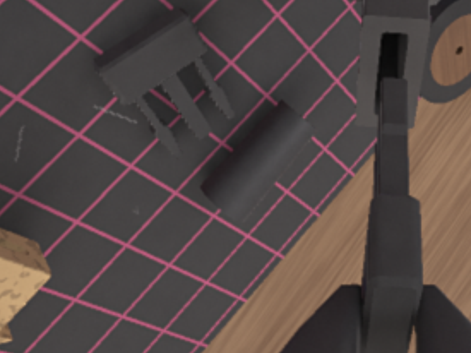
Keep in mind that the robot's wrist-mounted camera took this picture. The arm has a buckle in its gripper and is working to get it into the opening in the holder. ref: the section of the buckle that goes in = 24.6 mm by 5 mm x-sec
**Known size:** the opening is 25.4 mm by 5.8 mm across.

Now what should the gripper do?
It's lined up and straight, so push it straight in.
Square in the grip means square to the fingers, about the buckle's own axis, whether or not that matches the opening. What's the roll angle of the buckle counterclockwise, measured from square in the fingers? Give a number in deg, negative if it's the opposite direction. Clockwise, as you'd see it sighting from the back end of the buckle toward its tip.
-4
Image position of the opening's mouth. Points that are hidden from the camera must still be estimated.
x=390, y=76
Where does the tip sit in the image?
x=389, y=116
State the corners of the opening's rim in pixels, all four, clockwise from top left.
x=381, y=31, x=409, y=33, x=398, y=116, x=372, y=115
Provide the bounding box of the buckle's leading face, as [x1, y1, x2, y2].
[374, 77, 407, 152]
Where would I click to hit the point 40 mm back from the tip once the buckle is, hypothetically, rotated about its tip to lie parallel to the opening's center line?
x=387, y=309
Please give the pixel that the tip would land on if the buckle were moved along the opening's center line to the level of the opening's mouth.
x=390, y=77
